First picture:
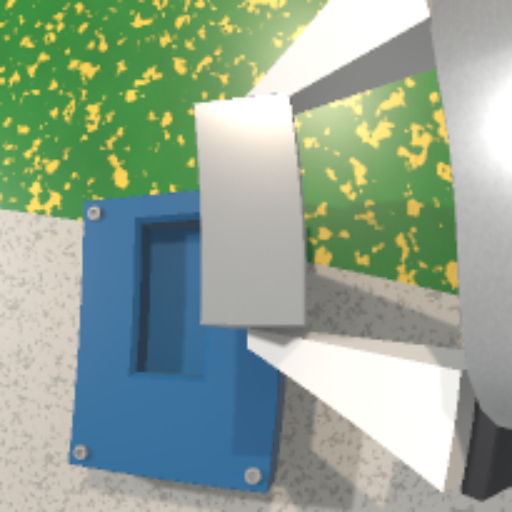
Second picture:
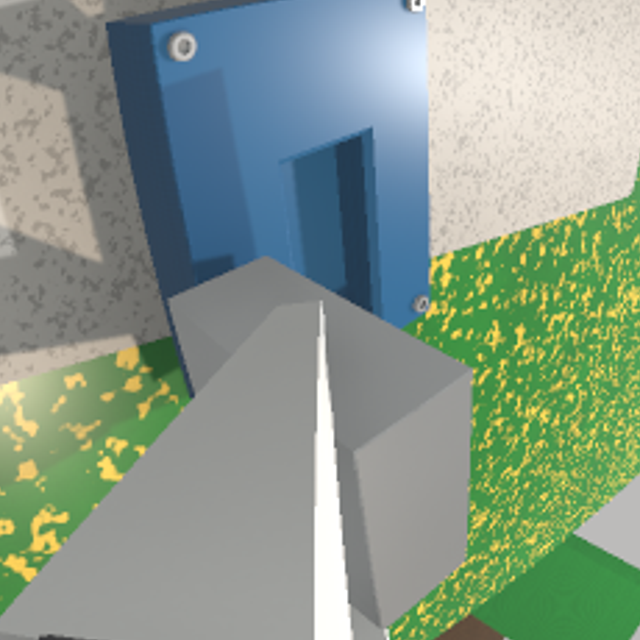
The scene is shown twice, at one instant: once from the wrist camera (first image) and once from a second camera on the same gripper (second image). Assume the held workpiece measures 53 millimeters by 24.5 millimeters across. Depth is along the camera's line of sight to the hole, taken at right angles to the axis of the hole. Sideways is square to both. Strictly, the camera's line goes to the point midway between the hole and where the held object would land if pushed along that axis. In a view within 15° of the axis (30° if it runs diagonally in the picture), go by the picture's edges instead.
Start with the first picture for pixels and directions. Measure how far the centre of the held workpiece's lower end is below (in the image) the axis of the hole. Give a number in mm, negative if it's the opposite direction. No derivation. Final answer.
-32.7
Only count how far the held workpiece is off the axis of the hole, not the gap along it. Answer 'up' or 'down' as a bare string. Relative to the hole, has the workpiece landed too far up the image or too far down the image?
up
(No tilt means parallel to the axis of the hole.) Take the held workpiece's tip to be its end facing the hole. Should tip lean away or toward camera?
toward
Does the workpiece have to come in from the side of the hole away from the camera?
No
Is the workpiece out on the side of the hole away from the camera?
No
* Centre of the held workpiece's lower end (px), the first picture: (270, 245)
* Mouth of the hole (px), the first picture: (171, 296)
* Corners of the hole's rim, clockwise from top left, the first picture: (139, 222), (205, 217), (201, 376), (134, 372)
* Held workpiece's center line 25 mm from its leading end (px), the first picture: (263, 231)
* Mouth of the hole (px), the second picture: (337, 251)
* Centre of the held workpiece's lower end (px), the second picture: (241, 375)
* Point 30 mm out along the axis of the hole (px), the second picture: (429, 292)
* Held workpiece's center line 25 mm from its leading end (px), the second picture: (305, 428)
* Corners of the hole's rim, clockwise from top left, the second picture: (286, 166), (367, 136), (377, 316), (310, 358)
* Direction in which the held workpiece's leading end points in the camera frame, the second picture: [-0.69, -0.30, 0.66]
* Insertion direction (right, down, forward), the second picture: [-0.73, -0.31, 0.61]
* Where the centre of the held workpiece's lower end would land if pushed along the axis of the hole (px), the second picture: (230, 367)
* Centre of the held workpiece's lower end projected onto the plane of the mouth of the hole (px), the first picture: (271, 247)
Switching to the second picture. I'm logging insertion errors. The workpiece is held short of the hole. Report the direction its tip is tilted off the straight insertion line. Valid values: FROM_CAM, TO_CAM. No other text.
FROM_CAM
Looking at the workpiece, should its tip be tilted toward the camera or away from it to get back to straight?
toward
